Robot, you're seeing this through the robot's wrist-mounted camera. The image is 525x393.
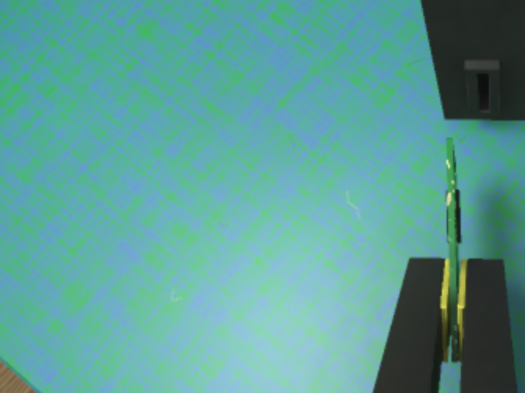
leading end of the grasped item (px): x=451, y=152
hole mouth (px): x=483, y=94
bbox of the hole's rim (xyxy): [477, 74, 489, 111]

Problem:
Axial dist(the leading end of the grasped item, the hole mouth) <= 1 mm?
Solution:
no
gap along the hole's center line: 22.3 mm
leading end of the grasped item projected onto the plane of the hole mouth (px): x=453, y=75

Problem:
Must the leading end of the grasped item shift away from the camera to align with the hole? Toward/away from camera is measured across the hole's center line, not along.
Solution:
yes

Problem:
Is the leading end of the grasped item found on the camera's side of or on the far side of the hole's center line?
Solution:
camera's side

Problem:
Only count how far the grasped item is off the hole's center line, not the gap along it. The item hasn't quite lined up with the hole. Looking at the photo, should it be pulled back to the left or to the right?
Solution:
It should be pulled back to the right.
